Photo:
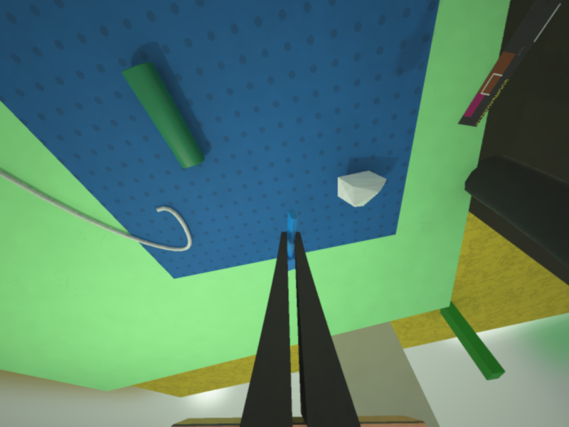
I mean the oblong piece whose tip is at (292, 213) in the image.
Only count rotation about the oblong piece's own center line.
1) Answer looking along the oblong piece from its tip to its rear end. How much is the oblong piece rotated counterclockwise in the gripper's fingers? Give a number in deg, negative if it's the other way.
19
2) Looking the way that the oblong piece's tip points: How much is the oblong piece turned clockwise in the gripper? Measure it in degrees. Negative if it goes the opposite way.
19
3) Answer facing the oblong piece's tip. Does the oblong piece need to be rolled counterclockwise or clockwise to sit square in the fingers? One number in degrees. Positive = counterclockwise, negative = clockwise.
-19
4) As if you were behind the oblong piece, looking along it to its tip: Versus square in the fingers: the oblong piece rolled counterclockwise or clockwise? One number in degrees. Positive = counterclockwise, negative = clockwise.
-19
